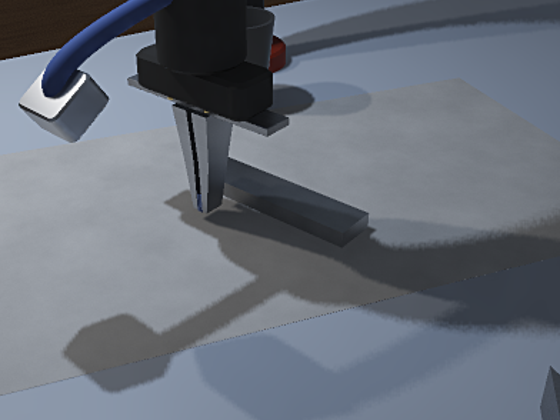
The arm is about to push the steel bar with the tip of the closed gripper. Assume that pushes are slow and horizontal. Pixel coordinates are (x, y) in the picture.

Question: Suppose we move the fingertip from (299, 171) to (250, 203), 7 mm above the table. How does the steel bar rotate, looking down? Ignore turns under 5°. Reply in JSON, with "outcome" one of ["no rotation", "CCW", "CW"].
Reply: {"outcome": "CCW"}
